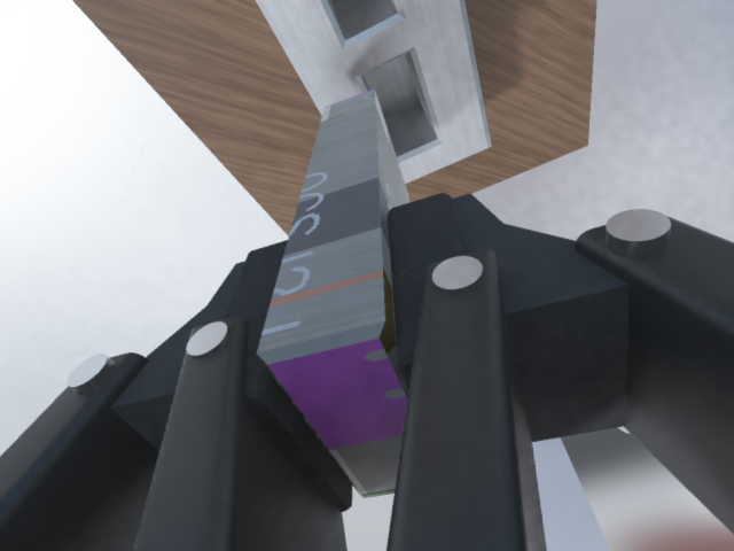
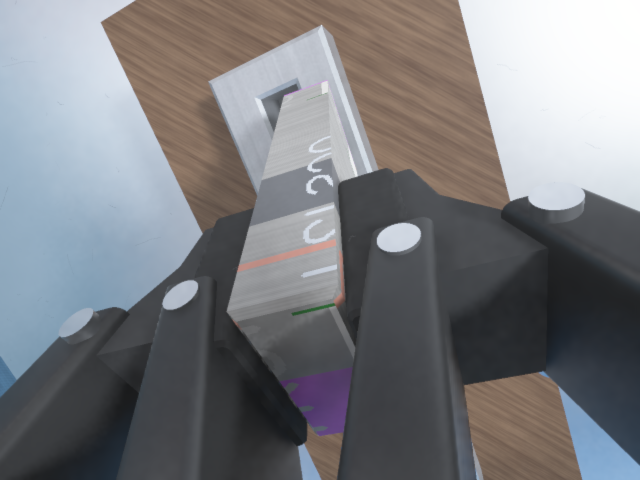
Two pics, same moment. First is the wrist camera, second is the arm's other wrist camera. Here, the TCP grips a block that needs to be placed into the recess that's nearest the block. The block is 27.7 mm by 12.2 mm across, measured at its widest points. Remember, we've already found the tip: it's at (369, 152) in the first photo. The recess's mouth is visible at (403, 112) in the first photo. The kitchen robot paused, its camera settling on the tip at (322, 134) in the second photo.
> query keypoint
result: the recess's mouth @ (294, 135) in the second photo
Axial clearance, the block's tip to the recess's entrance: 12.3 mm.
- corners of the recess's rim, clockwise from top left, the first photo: (361, 78), (411, 54), (438, 141), (397, 160)
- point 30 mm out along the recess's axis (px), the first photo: (436, 190)
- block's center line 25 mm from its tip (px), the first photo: (369, 199)
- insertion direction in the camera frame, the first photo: [-0.19, -0.79, 0.58]
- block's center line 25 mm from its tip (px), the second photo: (322, 175)
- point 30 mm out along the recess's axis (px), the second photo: (262, 145)
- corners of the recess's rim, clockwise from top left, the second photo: (259, 99), (295, 83), (327, 169), (292, 182)
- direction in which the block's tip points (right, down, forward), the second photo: [0.01, -0.60, 0.80]
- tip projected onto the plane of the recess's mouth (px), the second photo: (330, 131)
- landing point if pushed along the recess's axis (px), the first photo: (360, 122)
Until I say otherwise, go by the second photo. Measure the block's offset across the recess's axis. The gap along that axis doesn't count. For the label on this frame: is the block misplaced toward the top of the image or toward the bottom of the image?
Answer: Top
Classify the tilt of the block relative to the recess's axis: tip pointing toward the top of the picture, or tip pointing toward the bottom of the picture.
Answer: up
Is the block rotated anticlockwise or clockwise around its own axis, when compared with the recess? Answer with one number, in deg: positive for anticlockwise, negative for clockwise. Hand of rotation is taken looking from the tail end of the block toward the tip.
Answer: -4
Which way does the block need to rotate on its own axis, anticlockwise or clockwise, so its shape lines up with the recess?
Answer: anticlockwise
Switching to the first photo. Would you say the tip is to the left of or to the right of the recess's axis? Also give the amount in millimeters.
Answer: 11.6 mm left
